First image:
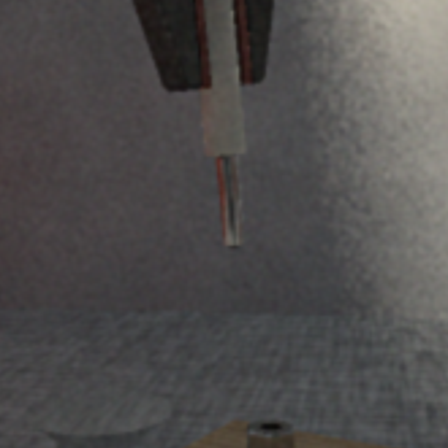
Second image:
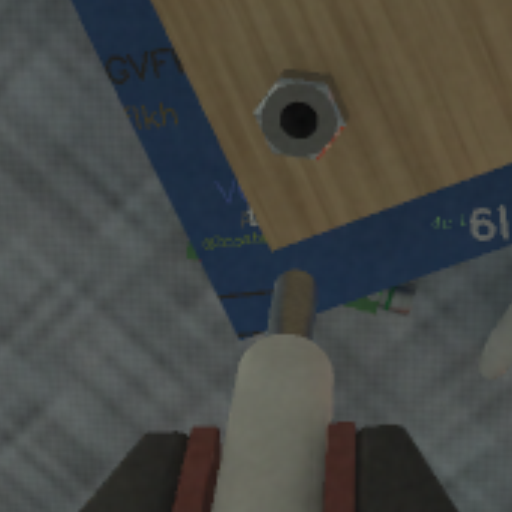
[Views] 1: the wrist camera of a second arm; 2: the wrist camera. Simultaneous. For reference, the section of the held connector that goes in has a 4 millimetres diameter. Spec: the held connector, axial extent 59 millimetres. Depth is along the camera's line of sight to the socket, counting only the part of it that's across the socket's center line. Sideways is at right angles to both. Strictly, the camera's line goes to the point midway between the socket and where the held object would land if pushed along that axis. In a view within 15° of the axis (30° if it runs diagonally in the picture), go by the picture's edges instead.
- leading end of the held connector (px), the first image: (234, 246)
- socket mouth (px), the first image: (270, 426)
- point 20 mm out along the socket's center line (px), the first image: (271, 329)
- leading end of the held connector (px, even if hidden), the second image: (296, 287)
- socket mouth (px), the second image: (298, 120)
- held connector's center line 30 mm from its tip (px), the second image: (276, 454)
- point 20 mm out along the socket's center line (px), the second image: (267, 178)
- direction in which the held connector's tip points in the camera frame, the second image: [0.00, -0.41, 0.91]
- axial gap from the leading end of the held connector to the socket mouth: 36 mm
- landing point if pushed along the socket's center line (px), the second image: (346, 160)
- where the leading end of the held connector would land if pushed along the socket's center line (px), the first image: (235, 426)
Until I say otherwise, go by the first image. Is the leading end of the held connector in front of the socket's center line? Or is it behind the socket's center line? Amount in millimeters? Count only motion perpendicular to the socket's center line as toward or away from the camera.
0 mm
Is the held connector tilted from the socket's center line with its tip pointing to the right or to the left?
right
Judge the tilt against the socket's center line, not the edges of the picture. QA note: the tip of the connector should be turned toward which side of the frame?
Left
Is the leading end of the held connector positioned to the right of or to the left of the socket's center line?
left
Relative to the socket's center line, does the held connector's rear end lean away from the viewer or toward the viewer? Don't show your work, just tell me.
toward
